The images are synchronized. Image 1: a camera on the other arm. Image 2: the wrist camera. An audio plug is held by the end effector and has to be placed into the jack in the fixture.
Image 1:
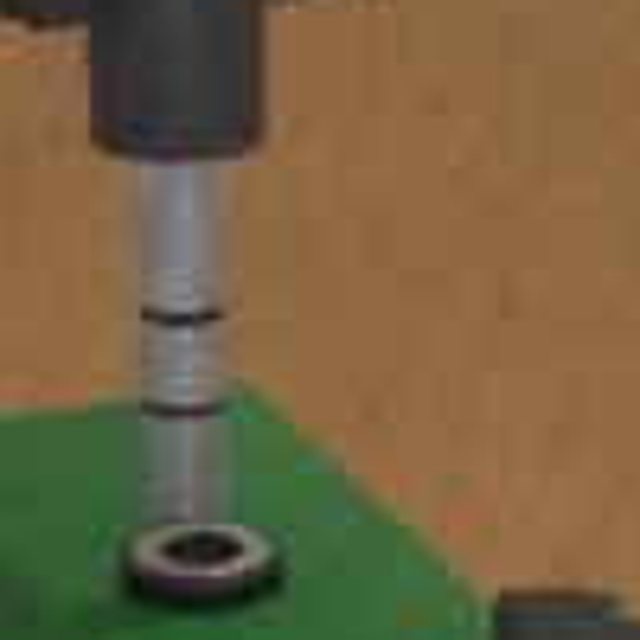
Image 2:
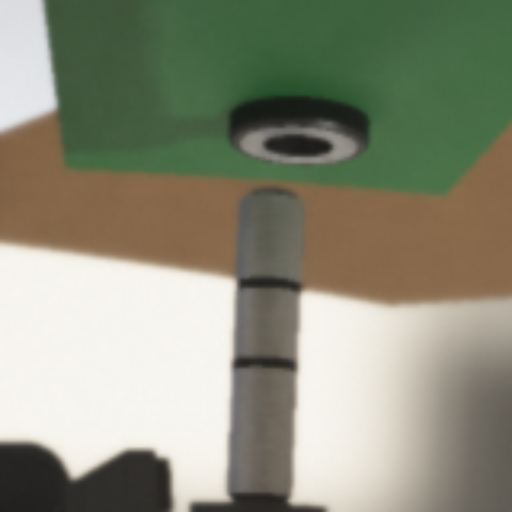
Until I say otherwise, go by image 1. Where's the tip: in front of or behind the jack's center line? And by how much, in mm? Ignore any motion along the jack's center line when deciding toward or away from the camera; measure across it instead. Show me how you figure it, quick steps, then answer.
Image 1: tip at (186, 512), jack at (201, 549)
Image 2: tip at (272, 194), jack at (298, 145)
Let g be the gap along the axis, d the offset away from image 1's camera, and s the offset to the right in image 1
s ≈ -1.2 mm
In image 1 it looks 2.9 mm out along the axis: 0.92 g + 0.4 d = 2.9
In image 2 it looks 4.8 mm out along the axis: 0.95 g - 0.29 d + 0.14 s = 4.8
Solving: g = 4.4 mm, d = -2.8 mm
Answer: 2.8 mm in front
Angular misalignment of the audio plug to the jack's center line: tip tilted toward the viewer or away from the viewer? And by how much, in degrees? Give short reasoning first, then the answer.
Tip at (186, 512)
30 mm back along its center line: (178, 138)
If it were straight, that would be at (178, 138)
The difference has a component of 0.0 px toward the viewer
At about 3.55 px/mm, that's 0.0 / 3.55 = 0.0 mm
Its tail end leans asin(0.0 / 30) = 0° that way
Answer: 0 deg
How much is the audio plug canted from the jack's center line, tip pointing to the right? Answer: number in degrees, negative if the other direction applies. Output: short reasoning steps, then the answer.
Tip at (186, 512)
30 mm back along its center line: (178, 138)
If it were straight, that would be at (178, 138)
The difference has a component of 0.0 px to the right
At about 13.53 px/mm, that's 0.0 / 13.53 = 0.0 mm
Its tail end leans asin(0.0 / 30) = 0° that way
Answer: 0
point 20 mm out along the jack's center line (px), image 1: (197, 311)
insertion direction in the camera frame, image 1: [0.02, 0.91, 0.41]
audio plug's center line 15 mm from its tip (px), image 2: (265, 346)
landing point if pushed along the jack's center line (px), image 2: (274, 151)
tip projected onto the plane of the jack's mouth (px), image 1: (187, 563)
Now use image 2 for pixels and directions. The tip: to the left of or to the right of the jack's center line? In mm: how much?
2.2 mm left
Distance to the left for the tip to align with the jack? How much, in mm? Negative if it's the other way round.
-2.2
